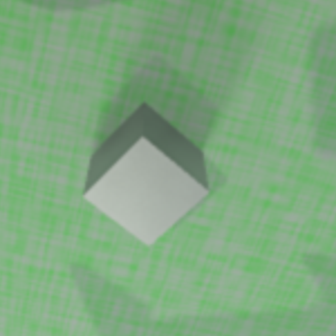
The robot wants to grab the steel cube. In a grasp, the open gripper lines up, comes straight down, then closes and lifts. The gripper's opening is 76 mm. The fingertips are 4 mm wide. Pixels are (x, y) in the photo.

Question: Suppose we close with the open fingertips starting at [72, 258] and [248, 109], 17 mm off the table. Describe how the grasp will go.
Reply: It's held firmly, and lifts cleanly.
